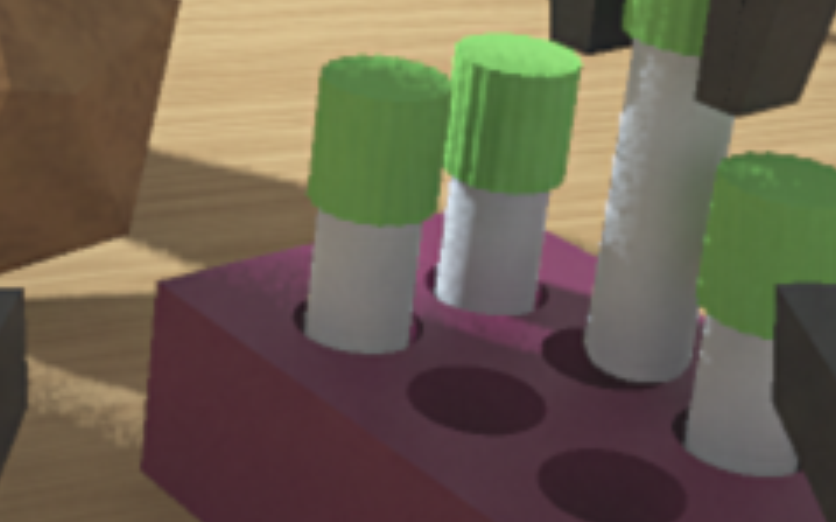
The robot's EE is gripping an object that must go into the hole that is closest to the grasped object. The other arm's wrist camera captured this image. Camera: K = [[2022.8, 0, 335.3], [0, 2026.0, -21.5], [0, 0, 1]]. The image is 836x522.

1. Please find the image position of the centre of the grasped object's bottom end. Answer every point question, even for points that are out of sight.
(636, 358)

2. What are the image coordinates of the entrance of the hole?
(606, 357)

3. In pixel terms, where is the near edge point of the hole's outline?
(601, 388)

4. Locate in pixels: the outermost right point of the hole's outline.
(673, 370)

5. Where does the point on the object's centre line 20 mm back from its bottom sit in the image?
(669, 162)

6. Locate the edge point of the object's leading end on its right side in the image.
(683, 368)

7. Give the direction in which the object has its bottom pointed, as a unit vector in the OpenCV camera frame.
[-0.11, 0.95, 0.29]

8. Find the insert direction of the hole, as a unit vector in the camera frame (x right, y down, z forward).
[-0.10, 0.95, 0.29]

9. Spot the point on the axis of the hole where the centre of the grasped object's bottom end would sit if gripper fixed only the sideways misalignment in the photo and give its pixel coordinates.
(608, 345)

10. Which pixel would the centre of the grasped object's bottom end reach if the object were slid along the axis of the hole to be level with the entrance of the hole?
(634, 371)

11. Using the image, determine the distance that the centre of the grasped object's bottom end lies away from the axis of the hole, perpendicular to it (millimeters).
3.2 mm
